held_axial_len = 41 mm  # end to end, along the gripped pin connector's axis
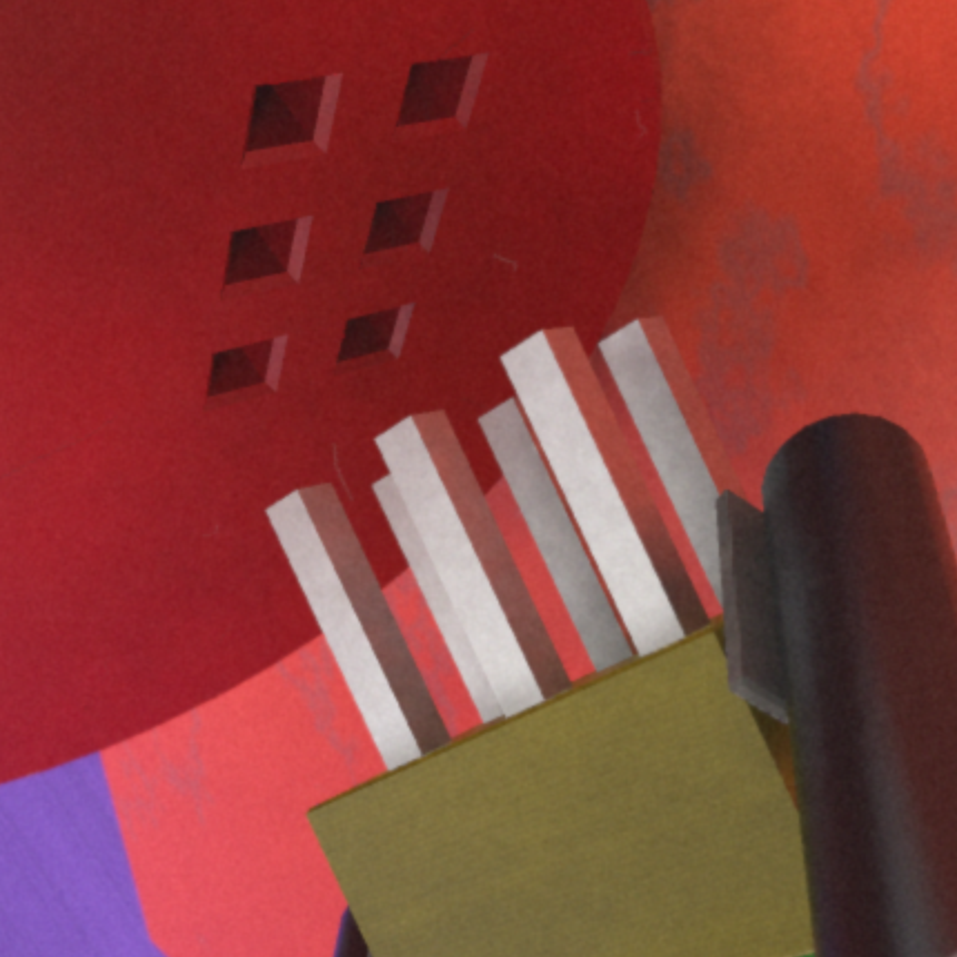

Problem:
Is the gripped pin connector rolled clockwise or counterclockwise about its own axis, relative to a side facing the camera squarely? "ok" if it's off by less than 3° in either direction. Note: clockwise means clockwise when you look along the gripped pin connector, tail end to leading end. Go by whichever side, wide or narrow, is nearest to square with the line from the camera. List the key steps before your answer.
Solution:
Across its leading end, its midline runs from [336, 493] to [606, 322]
Square to the camera, that would run from [285, 496] to [636, 333]
So it's rolled about 36° counterclockwise
Answer: Counterclockwise
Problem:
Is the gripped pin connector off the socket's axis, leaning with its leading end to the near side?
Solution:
Yes
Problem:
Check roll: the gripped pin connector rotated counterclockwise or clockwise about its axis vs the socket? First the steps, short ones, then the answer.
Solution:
Across its leading end, its midline runs from [336, 493] to [606, 322]
Matched to the socket, that would run from [387, 478] to [554, 334]
So it's rolled about 22° clockwise
Answer: Clockwise
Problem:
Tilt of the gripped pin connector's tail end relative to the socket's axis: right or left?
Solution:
Left
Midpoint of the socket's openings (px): [337, 243]
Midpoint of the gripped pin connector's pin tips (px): [461, 414]
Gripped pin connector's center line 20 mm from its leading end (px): [580, 668]
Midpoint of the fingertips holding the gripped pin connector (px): [596, 720]
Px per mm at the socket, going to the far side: 8.4
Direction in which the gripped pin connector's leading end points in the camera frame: [-0.42, -0.91, -0.01]
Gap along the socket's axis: 17.8 mm
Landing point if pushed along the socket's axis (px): [333, 245]
